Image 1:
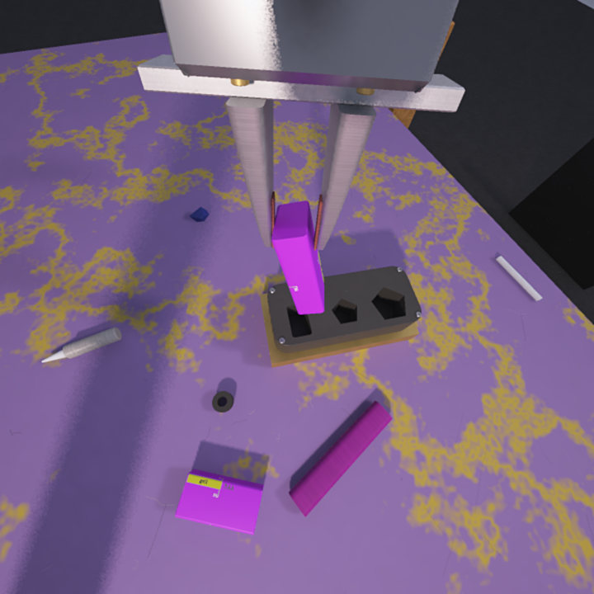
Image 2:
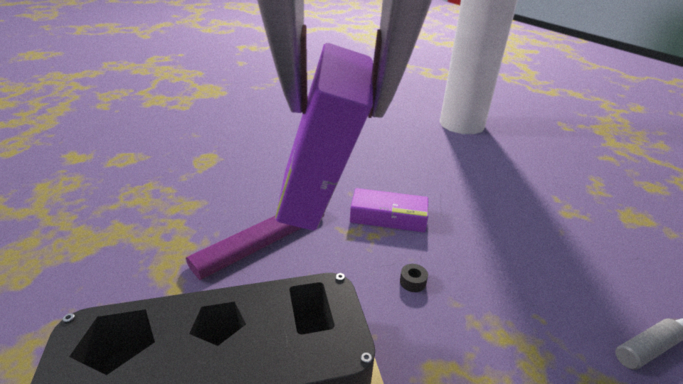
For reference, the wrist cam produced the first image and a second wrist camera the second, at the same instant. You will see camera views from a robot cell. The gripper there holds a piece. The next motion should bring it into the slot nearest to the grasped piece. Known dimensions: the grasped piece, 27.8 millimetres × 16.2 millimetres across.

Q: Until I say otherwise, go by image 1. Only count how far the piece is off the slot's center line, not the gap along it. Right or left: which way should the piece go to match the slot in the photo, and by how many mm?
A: Left, 5 mm
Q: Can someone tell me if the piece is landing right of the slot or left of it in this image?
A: It's landing right of it.
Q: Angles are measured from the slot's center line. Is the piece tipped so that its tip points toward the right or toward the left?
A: Its tip points toward the right.
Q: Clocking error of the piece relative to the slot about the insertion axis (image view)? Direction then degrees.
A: CW 14.3 deg
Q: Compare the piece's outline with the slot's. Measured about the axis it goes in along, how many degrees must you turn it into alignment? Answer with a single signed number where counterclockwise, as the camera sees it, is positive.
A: +14.3 degrees
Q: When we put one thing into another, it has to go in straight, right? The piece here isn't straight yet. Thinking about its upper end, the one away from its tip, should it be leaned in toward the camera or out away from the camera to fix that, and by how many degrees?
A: In toward the camera, 9.8 degrees.
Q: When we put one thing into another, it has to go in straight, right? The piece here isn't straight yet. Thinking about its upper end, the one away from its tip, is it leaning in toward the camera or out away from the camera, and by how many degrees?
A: Out away from the camera, 9.8 degrees.
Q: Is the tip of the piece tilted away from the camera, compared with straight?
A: No
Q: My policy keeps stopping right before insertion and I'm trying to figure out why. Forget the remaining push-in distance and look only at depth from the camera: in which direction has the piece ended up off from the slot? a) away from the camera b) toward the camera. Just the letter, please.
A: b
